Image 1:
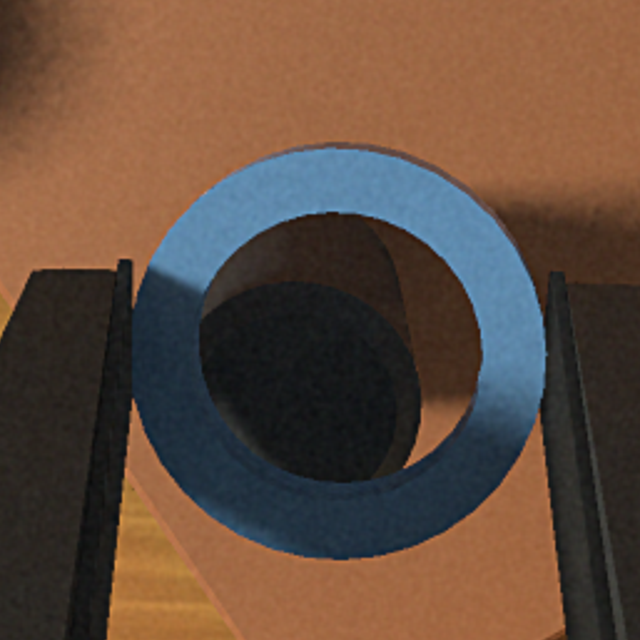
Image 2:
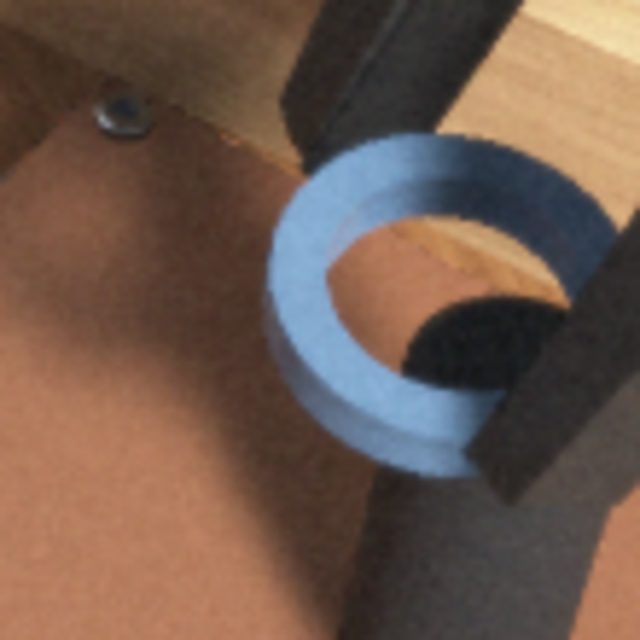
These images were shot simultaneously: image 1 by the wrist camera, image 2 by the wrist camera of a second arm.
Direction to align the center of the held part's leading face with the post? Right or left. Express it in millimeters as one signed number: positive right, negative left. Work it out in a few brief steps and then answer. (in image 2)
Leading end at [446, 321], post at [526, 370]
Gap along the axis ≈ 4.7 mm
Pushed straight on, it lands at [436, 360]
Its miss has a component of 89.2 px left
Scale that way ≈ 12.52 px/mm
Offset = 89.2 / 12.52 = 7.1 mm
So: 7.1
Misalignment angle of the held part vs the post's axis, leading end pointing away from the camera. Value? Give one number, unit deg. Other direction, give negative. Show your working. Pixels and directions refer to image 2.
Leading end at [446, 321]
10 mm back along its center line: [465, 247]
If it were straight, that would be at [467, 238]
The difference has a component of 9.3 px closer to the camera
At about 9.45 px/mm, that's 9.3 / 9.45 = 1.0 mm
Its tail end leans asin(1.0 / 10) = 6° that way, so its leading end points farther from the camera
So: 6
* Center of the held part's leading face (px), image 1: [340, 344]
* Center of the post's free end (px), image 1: [293, 413]
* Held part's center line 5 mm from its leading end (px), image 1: [335, 357]
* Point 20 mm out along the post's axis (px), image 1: [293, 492]
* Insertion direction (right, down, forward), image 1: [0.01, -0.28, 0.96]
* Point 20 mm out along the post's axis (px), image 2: [572, 204]
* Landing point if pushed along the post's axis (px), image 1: [338, 329]
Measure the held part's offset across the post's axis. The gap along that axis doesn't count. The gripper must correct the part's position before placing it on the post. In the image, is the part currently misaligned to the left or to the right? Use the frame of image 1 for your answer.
To the right
